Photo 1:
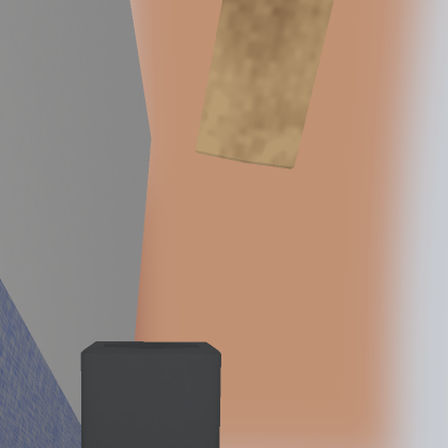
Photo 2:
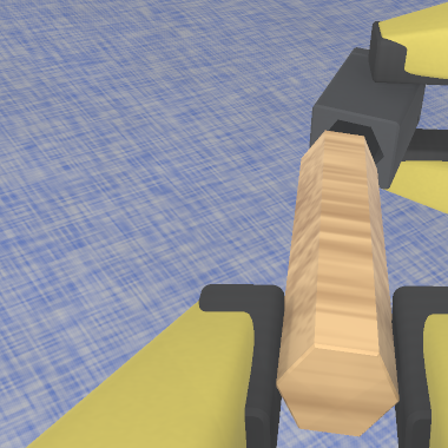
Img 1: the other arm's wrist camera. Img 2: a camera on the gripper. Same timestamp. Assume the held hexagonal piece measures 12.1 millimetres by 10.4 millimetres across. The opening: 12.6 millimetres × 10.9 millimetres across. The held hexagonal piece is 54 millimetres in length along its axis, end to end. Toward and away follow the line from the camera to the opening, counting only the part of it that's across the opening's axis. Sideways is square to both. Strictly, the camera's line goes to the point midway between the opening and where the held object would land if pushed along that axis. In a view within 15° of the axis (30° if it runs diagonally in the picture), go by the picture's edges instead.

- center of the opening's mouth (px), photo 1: (150, 345)
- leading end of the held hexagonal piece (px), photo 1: (242, 159)
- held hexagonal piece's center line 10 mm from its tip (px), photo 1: (263, 58)
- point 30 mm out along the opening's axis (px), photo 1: (152, 75)
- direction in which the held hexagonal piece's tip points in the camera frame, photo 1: [-0.15, 0.91, 0.38]
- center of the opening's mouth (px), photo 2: (351, 148)
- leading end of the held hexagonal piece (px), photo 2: (339, 163)
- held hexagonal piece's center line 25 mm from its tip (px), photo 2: (338, 242)
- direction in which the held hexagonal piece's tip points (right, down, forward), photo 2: [0.03, -0.46, 0.89]
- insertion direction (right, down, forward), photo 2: [0.31, -0.55, 0.77]
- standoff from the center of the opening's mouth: 20.4 mm
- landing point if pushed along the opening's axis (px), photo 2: (371, 105)
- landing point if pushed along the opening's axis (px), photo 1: (238, 347)
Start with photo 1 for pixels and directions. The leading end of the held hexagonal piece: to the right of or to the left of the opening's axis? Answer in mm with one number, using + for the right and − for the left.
9.9
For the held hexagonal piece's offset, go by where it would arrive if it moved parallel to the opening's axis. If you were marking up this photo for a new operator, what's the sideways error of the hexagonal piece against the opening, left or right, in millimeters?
Right, 9.9 mm
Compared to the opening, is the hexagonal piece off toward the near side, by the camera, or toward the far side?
Toward the near side, 2.2 mm.
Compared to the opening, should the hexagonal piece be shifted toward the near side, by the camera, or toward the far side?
Toward the far side, 2.2 mm.
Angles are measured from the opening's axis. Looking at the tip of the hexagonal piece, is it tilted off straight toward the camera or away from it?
Away
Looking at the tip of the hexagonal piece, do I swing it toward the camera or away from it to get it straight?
Toward
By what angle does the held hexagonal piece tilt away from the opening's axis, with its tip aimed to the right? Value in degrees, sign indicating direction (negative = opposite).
-10
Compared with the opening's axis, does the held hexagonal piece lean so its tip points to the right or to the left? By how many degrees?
10 deg left
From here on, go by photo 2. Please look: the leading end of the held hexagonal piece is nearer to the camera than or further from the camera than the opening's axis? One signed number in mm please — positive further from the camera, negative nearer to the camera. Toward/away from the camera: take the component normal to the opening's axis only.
-10.1
